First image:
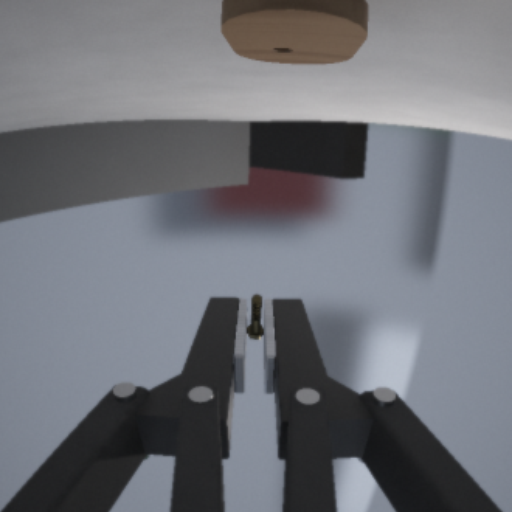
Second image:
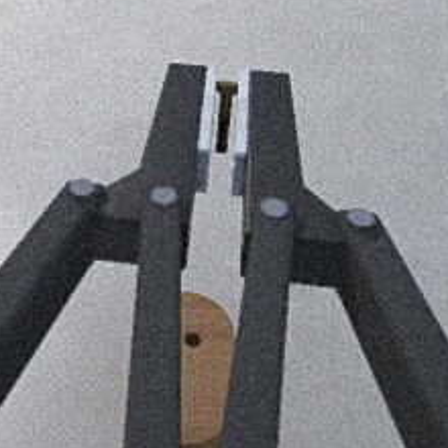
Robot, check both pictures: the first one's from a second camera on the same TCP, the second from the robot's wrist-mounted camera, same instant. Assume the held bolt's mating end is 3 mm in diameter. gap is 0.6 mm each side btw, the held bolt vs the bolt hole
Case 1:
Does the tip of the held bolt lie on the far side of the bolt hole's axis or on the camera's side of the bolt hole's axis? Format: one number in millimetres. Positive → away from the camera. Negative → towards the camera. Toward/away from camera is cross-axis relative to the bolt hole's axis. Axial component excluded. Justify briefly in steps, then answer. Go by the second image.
The second image: tip at [221, 151], bolt hole at [193, 339]
The first image: tip at [256, 298], bolt hole at [282, 50]
Let g be the gap along the axis, d the offset away from the second image's camera, and s the offset to the right in the second image
s ≈ 4.0 mm
In the second image it looks 40.7 mm out along the axis: 0.6 g + 0.8 d - 0.01 s = 40.7
In the first image it looks 62.1 mm out along the axis: 0.97 g + 0.24 d - 0.01 s = 62.1
Solving: g = 63.2 mm, d = 3.5 mm
Answer: 3.5
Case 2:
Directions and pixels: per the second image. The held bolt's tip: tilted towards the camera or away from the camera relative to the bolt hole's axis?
Towards
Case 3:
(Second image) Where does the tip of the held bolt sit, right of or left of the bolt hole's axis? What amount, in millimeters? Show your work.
Tip at [221, 151], bolt hole at [193, 339]
Gap along the axis ≈ 63.1 mm
Pushed straight in, it lands at [208, 330]
Its miss has a component of 15.0 px right
Scale that way ≈ 3.74 px/mm
Offset = 15.0 / 3.74 = 4.0 mm
Answer: Right, 4.0 mm
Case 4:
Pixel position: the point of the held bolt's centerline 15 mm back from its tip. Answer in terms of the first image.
[255, 330]
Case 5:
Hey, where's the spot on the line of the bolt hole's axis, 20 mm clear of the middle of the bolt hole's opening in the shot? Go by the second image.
[195, 288]
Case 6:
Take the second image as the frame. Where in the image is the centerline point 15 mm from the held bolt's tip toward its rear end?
[227, 88]
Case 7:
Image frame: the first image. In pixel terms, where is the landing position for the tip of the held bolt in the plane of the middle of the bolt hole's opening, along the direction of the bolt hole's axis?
[264, 53]
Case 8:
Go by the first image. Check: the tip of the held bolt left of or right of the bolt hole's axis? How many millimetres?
Left, 4.0 mm
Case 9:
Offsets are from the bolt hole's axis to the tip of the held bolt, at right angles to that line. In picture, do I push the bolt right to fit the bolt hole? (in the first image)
Yes
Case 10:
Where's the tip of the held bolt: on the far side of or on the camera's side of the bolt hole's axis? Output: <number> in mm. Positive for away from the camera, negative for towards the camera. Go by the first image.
3.5
